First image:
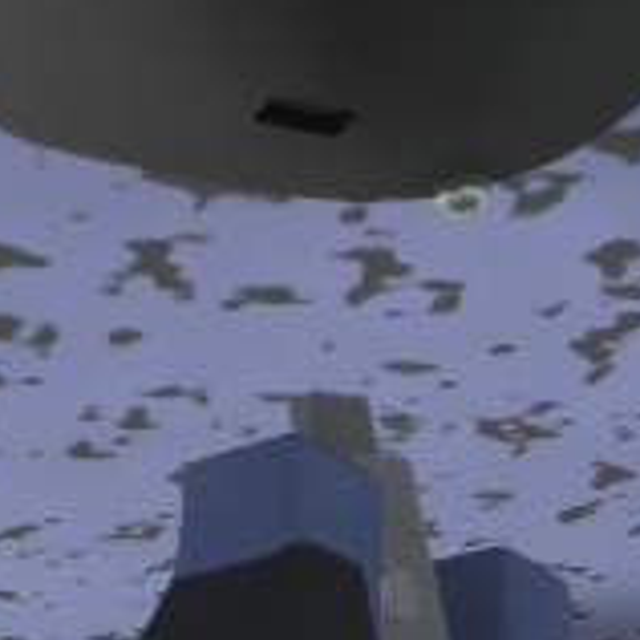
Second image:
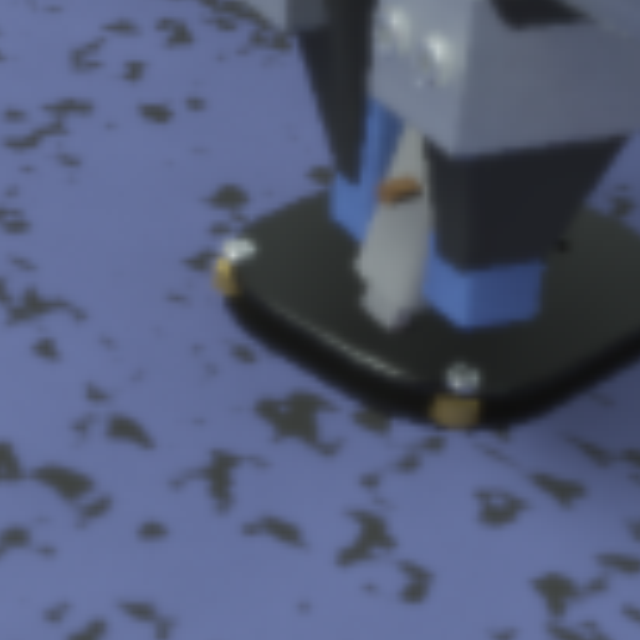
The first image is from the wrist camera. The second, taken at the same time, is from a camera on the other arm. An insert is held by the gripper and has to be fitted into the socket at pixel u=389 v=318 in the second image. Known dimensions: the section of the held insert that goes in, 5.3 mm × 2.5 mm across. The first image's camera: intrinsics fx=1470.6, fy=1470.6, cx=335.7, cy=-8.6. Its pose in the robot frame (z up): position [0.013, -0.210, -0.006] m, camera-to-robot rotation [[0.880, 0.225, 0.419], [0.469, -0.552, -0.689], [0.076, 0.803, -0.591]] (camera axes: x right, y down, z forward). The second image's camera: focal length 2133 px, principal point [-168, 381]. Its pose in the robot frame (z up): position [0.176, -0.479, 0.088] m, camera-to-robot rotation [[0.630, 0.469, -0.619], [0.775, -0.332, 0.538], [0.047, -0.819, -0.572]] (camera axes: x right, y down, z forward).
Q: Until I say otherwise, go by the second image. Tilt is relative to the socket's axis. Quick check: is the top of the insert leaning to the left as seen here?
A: No.

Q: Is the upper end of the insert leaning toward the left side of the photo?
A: No

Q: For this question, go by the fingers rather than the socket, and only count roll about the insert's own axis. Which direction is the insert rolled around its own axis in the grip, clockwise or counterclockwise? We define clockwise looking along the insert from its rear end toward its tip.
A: counterclockwise

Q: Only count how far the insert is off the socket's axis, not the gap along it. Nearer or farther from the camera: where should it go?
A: farther

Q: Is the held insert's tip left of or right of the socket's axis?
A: left

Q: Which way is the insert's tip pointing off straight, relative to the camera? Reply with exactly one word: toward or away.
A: away
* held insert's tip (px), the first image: [327, 399]
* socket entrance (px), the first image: [305, 117]
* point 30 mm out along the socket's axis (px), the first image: [343, 624]
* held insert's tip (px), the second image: [383, 315]
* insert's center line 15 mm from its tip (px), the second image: [422, 211]
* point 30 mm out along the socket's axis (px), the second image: [440, 105]
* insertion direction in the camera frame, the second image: [-0.05, 0.82, 0.57]
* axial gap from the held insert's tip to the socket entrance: 11 mm
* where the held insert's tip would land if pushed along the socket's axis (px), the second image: [365, 394]
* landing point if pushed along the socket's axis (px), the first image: [316, 249]
